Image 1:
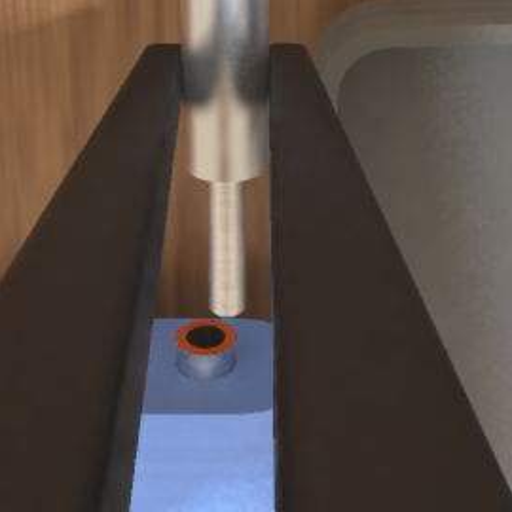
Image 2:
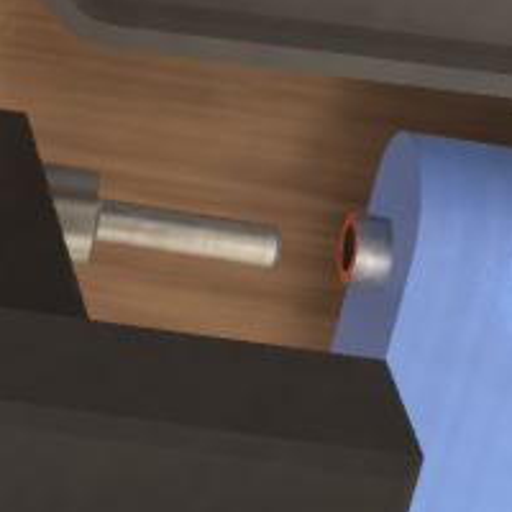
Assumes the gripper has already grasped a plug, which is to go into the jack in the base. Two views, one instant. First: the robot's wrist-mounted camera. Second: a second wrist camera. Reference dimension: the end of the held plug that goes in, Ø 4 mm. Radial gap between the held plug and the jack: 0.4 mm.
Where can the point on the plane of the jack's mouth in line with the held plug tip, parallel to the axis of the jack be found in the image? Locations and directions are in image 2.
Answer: (367, 261)

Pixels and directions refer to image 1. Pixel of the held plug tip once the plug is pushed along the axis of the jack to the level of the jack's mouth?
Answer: (228, 377)

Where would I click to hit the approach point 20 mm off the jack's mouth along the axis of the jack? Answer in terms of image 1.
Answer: (203, 185)

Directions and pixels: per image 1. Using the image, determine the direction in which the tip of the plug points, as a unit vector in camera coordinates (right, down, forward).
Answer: [0.00, 0.96, 0.29]

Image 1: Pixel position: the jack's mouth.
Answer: (205, 337)

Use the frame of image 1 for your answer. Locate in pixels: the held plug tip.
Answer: (227, 310)

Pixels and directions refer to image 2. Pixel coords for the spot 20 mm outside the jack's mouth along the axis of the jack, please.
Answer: (150, 216)

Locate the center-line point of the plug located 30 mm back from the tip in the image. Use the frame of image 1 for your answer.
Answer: (225, 57)

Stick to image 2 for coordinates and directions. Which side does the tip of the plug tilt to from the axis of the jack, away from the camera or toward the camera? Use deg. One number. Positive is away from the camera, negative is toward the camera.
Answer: 0

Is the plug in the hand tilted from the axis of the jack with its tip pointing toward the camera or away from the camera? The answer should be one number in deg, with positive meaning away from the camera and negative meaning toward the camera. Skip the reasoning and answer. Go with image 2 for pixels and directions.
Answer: 0

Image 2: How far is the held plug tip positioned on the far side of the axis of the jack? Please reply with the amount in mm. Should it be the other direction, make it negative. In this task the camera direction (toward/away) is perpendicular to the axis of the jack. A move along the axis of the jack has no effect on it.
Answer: -8.1

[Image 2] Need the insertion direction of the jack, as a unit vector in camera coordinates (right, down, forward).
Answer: [0.99, 0.15, -0.02]

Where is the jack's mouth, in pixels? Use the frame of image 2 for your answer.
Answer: (348, 247)

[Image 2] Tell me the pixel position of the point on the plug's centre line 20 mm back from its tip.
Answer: (70, 214)

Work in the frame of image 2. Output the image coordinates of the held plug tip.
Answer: (278, 247)

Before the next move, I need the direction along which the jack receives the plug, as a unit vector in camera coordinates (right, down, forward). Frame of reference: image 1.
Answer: [0.00, 0.96, 0.29]

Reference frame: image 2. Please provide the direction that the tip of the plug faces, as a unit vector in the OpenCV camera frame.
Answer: [0.99, 0.15, -0.02]

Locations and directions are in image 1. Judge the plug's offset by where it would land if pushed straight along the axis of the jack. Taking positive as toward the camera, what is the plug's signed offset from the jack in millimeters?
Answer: +7.8 mm

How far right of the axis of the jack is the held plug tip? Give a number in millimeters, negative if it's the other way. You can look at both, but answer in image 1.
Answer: 2.5

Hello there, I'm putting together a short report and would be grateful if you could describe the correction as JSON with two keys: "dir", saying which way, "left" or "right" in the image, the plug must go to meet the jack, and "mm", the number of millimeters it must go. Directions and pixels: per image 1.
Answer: {"dir": "left", "mm": 2.5}

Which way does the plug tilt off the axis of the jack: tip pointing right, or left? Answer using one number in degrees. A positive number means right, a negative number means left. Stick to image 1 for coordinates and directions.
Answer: 0
